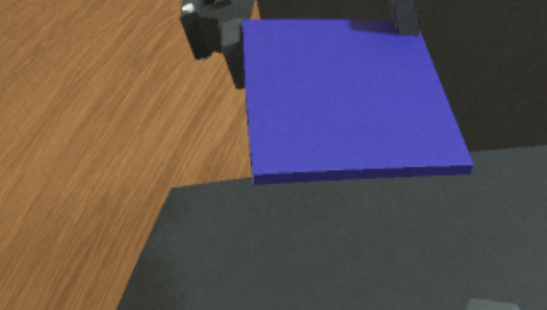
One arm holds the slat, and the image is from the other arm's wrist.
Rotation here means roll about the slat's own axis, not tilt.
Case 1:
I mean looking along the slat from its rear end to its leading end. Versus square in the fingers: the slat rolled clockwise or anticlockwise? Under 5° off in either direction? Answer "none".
Anticlockwise
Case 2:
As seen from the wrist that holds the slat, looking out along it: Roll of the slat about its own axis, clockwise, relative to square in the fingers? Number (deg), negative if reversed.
-19
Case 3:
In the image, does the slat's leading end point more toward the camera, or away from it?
Toward
